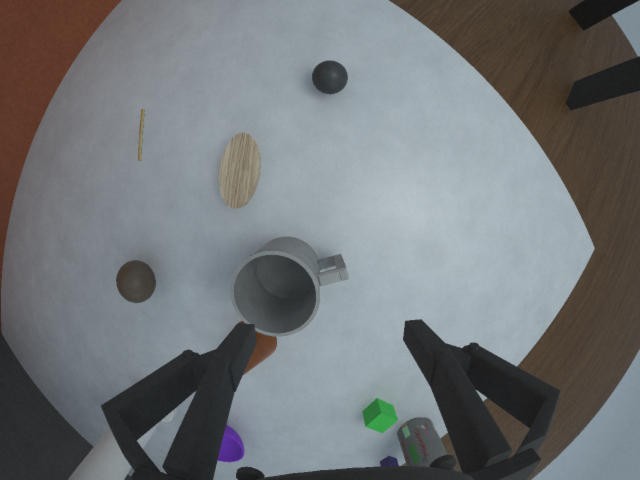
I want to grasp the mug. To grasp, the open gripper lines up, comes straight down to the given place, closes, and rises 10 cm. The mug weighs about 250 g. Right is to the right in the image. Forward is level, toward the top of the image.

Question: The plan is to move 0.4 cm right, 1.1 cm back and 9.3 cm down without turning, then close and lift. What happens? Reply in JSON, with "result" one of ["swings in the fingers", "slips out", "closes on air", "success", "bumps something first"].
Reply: {"result": "closes on air"}
